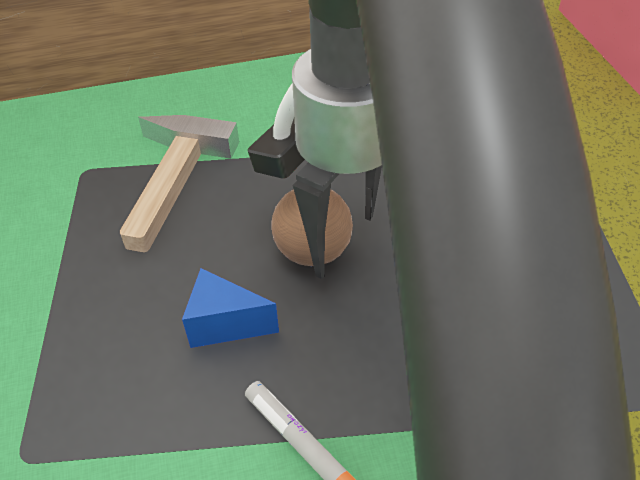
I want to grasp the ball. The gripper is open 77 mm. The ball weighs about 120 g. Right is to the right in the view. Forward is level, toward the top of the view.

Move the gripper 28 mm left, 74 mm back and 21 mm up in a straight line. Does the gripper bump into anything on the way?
No
